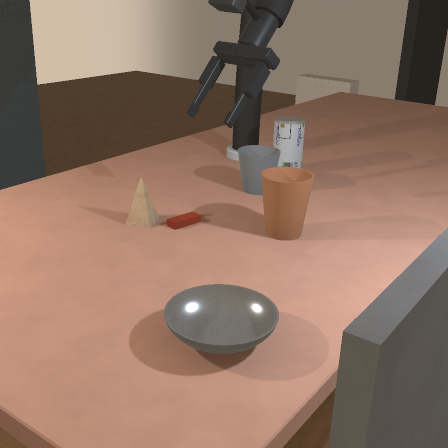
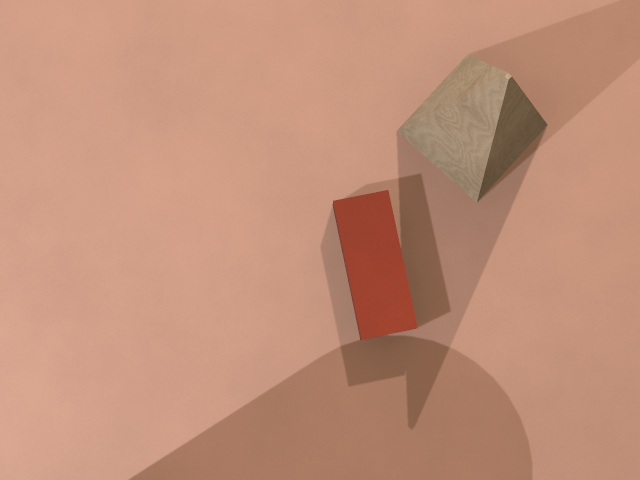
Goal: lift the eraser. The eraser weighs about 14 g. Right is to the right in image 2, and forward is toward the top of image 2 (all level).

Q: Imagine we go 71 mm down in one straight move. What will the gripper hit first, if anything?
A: Nothing
